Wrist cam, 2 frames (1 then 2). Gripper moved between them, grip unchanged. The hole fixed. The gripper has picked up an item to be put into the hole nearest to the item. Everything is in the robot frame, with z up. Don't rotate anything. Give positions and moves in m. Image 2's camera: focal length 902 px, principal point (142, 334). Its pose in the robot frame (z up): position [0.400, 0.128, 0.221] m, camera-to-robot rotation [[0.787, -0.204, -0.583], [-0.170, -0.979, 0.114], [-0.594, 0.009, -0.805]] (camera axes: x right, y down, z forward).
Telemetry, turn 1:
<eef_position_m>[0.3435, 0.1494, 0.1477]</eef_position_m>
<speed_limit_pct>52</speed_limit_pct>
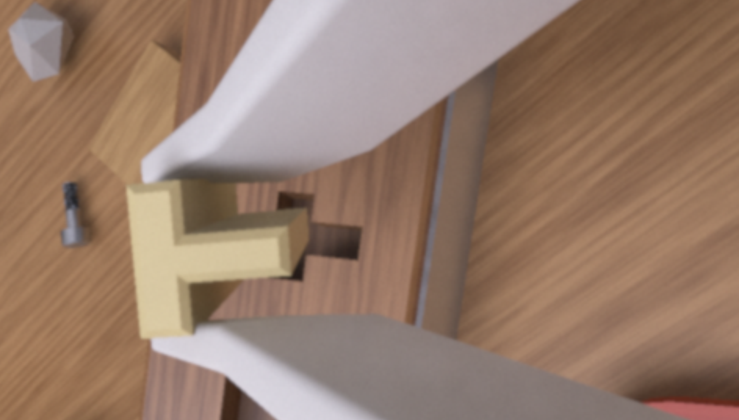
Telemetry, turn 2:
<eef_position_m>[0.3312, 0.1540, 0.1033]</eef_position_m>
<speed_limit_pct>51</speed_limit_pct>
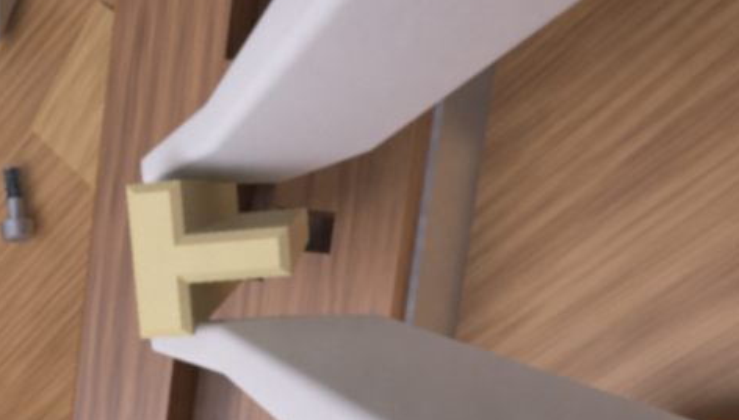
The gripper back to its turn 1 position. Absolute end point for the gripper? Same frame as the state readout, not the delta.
[0.3435, 0.1494, 0.1477]
